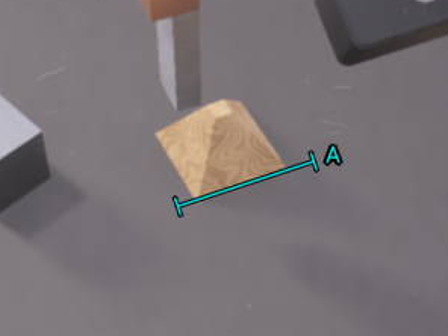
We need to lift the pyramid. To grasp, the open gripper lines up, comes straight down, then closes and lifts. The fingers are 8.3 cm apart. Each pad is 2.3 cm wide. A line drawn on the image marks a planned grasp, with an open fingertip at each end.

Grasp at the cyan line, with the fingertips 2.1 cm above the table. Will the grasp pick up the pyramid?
No
